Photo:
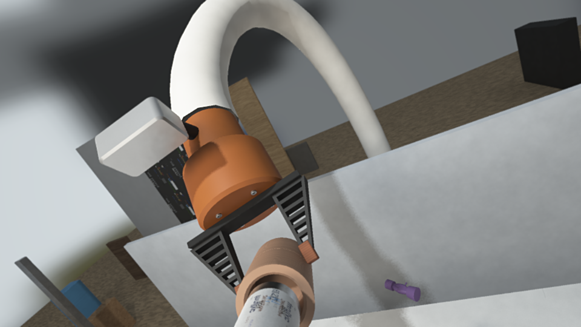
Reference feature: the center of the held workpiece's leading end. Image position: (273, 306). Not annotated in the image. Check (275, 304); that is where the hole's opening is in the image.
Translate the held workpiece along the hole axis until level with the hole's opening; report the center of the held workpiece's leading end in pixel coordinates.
(275, 296)
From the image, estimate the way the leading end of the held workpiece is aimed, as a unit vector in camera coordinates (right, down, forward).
[0.09, -0.01, 1.00]
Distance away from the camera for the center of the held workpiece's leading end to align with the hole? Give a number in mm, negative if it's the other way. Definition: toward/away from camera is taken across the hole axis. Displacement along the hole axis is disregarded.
4.7
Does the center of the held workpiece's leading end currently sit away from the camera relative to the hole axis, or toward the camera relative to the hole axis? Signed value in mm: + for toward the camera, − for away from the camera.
4.7
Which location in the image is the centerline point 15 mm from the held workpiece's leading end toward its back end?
(269, 322)
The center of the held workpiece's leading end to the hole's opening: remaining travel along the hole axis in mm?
11.5 mm
